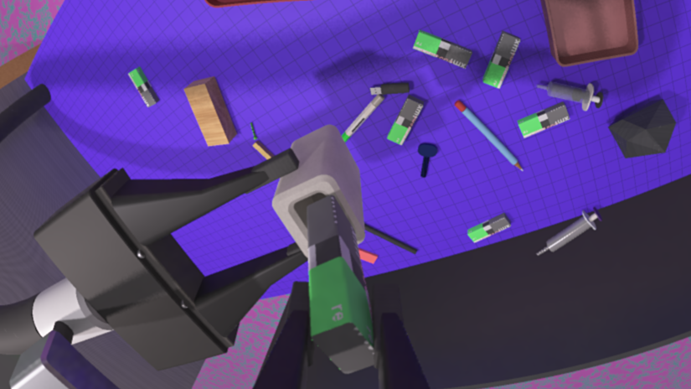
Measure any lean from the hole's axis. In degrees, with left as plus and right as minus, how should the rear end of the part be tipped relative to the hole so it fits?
+5.7°
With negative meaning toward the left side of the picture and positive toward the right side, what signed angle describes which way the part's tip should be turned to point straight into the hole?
+5.7°
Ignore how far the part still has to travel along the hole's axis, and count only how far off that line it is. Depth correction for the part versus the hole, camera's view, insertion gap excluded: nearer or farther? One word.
farther
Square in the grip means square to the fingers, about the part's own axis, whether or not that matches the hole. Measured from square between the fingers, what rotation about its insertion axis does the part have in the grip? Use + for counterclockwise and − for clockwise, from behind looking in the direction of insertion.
26.9°
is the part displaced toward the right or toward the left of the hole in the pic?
toward the right
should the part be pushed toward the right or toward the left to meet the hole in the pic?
toward the left
